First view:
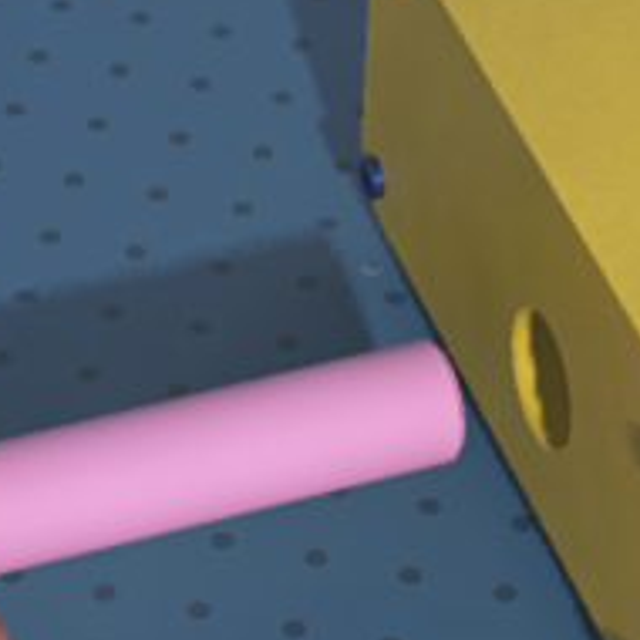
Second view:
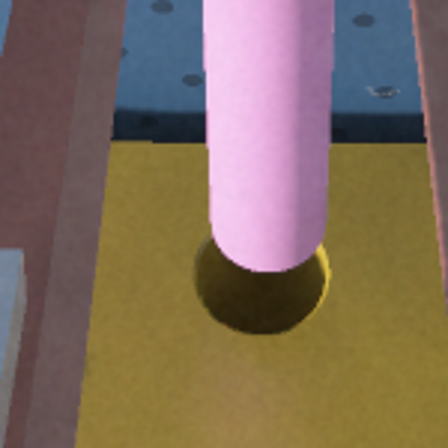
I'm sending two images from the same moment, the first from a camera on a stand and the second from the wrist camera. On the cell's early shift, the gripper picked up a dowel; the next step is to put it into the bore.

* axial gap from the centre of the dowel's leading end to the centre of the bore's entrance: 11 mm
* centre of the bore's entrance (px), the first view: [541, 381]
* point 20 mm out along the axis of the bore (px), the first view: [361, 424]
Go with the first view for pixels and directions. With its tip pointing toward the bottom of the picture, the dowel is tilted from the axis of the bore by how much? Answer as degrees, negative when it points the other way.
-0.3
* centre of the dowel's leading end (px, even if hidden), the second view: [268, 223]
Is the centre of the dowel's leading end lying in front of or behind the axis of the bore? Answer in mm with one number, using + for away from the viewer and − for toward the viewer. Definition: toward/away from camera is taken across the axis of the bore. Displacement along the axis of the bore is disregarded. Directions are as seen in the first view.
1
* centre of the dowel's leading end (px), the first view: [444, 398]
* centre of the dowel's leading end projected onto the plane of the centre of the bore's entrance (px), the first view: [538, 376]
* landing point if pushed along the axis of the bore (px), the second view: [268, 272]
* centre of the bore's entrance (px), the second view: [261, 272]
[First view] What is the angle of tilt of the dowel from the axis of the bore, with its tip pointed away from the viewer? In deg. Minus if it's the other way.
0.4
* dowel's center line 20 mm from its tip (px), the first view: [262, 443]
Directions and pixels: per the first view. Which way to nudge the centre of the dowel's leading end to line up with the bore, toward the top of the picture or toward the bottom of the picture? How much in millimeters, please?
1 mm down
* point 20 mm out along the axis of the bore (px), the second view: [262, 176]
